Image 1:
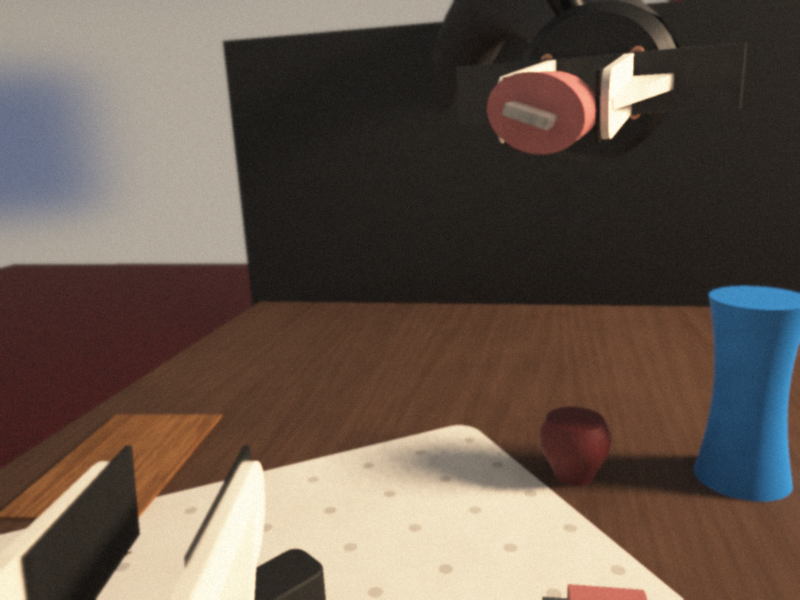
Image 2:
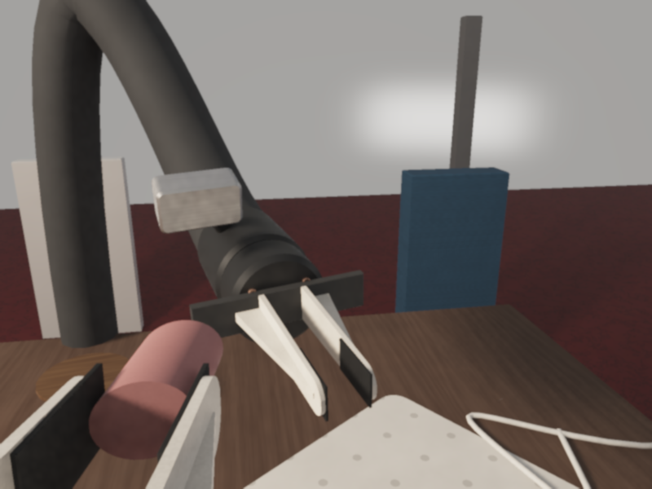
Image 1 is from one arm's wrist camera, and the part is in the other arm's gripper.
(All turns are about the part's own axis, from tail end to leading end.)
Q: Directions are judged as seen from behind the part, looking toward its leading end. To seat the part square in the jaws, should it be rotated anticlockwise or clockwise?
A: Clockwise

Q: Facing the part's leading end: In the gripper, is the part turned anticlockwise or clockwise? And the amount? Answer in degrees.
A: Clockwise, 21°
